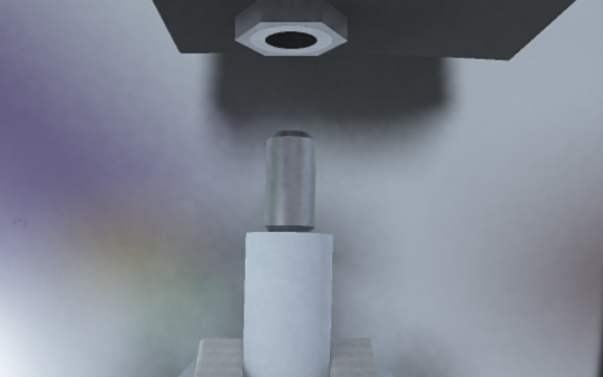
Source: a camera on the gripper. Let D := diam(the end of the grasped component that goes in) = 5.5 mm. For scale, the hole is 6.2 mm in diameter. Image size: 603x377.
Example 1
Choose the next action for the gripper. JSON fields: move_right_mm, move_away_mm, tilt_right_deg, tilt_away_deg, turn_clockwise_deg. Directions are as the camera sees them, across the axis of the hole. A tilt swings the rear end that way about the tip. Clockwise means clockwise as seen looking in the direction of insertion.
{"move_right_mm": -0.1, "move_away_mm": 2.1, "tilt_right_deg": 1, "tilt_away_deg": 1, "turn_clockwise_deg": 0}
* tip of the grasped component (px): x=291, y=134
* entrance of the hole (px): x=291, y=40
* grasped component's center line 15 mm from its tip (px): x=288, y=271
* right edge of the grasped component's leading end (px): x=309, y=134
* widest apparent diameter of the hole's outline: 52 px
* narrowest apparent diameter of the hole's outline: 18 px
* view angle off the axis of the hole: 70°
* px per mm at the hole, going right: 8.5
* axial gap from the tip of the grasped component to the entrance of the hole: 11.7 mm
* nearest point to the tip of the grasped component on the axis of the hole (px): x=290, y=137
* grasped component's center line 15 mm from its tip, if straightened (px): x=290, y=271
